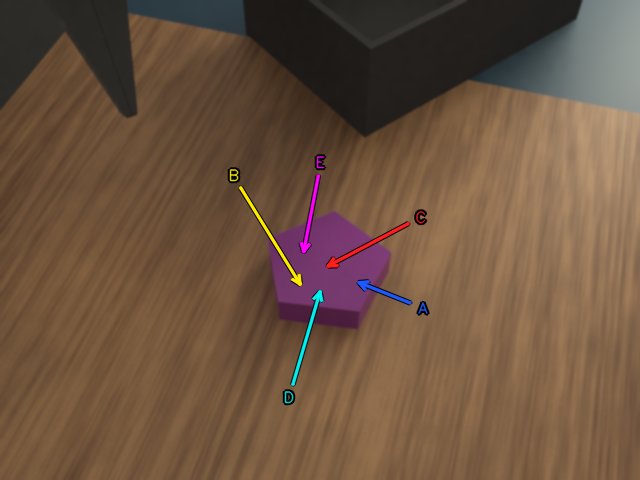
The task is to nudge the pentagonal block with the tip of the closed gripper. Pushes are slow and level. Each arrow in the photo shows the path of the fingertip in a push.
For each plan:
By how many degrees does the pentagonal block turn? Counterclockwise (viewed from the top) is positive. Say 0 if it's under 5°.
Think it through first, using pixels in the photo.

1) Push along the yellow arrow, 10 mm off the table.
Center of mass: [326, 270]
Path: [240, 187] to [300, 284]
Looking along the push, its line passes 15 mm right of the center of mass.
Pushing on the right turns it counterclockwise.
Answer: 36
